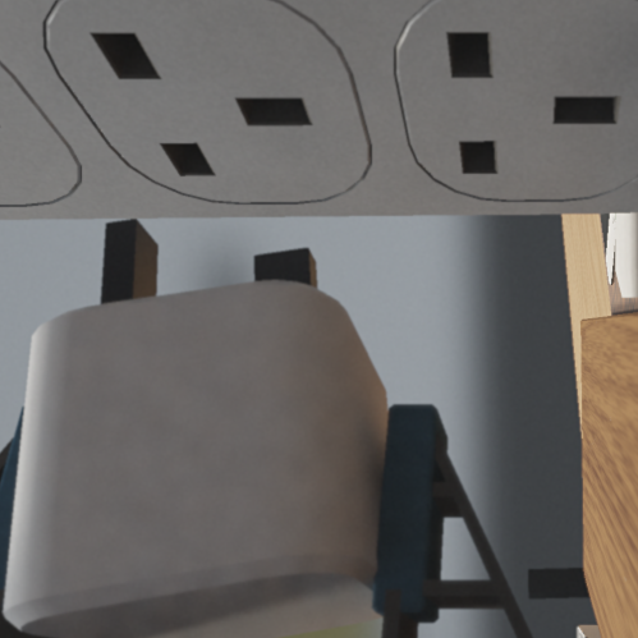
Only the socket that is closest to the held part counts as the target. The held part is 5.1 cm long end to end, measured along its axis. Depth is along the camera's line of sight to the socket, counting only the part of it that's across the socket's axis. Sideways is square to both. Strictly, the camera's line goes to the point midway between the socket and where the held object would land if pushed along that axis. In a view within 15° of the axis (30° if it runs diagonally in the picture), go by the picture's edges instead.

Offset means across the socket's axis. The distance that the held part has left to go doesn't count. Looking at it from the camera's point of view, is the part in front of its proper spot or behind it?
behind
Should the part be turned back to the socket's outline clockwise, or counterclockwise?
clockwise
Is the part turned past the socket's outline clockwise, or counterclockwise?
counterclockwise
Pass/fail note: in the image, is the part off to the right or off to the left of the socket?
Off to the right
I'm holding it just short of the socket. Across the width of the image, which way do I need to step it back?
To the left.
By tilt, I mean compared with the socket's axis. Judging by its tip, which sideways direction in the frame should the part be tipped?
Right
